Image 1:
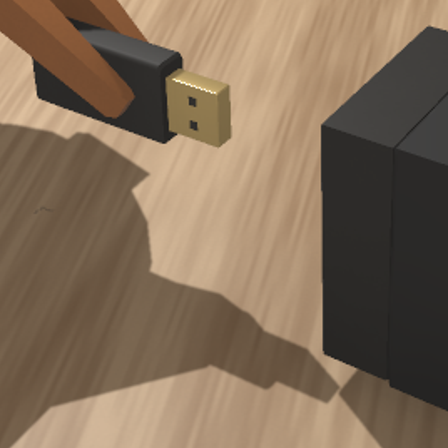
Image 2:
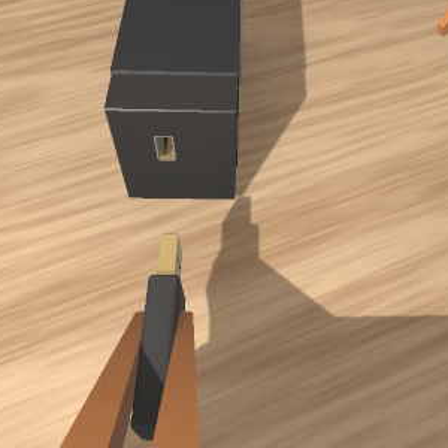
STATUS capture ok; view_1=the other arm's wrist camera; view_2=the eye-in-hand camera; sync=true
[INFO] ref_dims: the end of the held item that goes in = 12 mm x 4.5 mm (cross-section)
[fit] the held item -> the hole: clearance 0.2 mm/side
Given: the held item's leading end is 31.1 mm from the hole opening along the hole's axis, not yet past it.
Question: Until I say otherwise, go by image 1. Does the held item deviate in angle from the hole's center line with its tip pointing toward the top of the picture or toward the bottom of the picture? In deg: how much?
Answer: 0°

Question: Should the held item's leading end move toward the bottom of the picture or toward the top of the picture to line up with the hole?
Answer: up

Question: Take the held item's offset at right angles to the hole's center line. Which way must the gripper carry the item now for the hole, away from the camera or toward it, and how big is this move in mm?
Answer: Away from the camera, 4 mm.

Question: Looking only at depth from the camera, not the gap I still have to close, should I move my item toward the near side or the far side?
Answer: Toward the far side.

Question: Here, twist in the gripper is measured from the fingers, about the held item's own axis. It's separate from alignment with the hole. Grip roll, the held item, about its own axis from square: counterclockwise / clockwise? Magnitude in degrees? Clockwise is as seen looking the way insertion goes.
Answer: 0°

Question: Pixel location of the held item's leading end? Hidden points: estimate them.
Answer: (224, 116)

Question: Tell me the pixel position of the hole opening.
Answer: (382, 153)

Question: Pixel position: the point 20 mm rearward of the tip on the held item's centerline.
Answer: (140, 88)

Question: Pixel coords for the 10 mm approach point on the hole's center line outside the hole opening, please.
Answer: (334, 137)

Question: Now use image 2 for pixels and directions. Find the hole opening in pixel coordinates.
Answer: (165, 148)

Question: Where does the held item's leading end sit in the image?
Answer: (172, 243)

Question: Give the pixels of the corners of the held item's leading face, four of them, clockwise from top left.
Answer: (161, 233), (178, 233), (182, 252), (166, 252)

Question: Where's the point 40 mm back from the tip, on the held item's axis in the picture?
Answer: (155, 410)

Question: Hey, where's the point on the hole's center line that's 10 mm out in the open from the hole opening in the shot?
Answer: (161, 176)

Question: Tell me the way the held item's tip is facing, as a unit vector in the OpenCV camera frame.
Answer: [0.00, -0.76, 0.64]

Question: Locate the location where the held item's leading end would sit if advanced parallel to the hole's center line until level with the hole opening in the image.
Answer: (181, 148)

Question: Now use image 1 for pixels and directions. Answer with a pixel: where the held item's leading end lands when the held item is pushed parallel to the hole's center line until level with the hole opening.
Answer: (368, 165)
